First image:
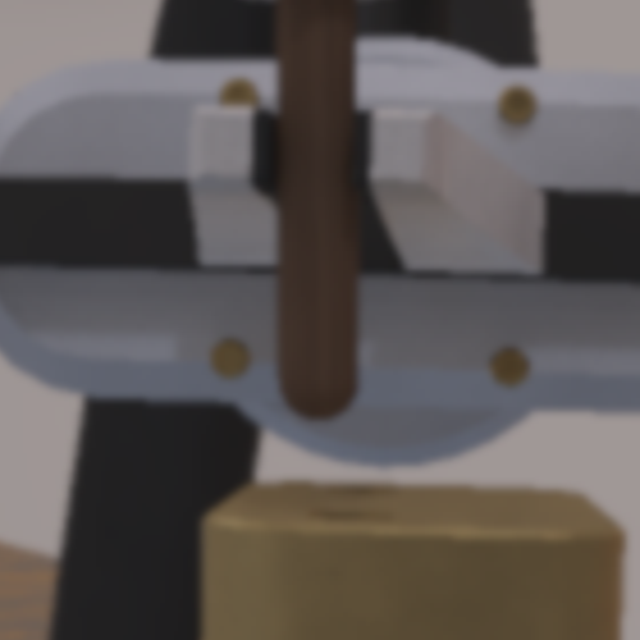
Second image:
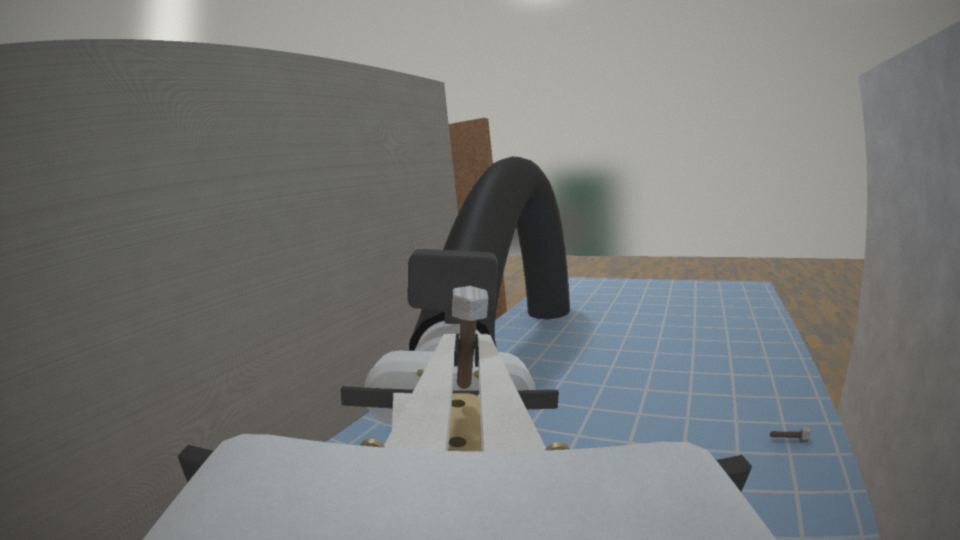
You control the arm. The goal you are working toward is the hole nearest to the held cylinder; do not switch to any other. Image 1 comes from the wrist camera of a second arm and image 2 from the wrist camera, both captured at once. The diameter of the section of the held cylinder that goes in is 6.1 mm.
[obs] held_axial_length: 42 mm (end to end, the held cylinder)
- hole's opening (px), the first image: [350, 515]
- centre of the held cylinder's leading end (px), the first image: [319, 420]
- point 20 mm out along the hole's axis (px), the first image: [358, 247]
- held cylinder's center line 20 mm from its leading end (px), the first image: [317, 154]
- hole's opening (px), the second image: [457, 403]
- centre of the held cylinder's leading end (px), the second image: [463, 387]
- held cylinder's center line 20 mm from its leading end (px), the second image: [466, 345]
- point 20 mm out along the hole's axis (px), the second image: [457, 360]
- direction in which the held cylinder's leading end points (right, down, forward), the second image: [-0.07, 0.95, 0.29]
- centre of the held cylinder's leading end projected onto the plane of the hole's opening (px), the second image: [463, 402]
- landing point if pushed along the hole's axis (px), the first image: [316, 515]

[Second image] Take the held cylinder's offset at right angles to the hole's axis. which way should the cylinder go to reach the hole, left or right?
left

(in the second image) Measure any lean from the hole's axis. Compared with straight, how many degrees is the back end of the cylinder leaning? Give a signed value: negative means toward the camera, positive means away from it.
-5°

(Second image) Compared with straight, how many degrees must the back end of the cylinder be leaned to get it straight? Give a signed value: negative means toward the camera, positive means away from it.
+5°

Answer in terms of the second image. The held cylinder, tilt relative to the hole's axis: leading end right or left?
left

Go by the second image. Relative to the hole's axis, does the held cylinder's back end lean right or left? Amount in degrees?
3 degrees right

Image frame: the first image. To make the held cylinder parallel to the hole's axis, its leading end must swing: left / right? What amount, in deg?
2 degrees left

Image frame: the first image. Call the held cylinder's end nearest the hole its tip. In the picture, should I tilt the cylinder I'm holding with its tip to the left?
Yes

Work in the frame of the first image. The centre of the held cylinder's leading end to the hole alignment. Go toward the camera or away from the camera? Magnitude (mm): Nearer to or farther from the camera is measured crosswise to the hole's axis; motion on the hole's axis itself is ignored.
1.0 mm away
